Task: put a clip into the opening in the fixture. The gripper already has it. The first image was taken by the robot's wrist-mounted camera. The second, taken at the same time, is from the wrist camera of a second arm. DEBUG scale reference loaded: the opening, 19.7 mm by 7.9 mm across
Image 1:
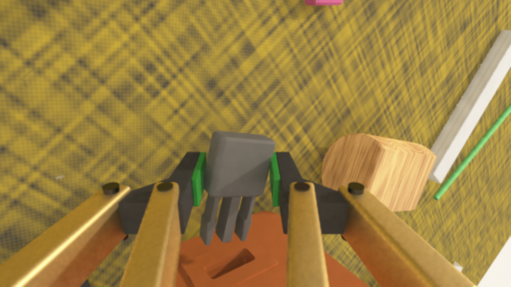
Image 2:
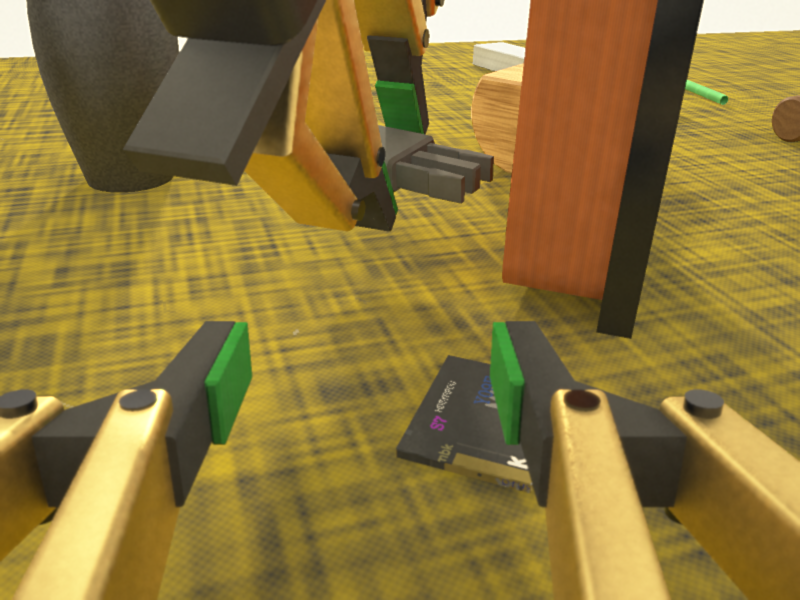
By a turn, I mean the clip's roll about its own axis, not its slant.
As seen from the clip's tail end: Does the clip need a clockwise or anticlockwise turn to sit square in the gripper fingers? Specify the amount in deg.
29.5° clockwise
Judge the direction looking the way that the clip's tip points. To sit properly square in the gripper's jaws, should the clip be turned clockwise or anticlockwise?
Clockwise
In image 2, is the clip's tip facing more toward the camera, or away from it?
Toward
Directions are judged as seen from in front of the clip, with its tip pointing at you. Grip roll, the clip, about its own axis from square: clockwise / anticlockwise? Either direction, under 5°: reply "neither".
Clockwise
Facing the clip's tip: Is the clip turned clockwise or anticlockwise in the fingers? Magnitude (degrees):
29.5° clockwise
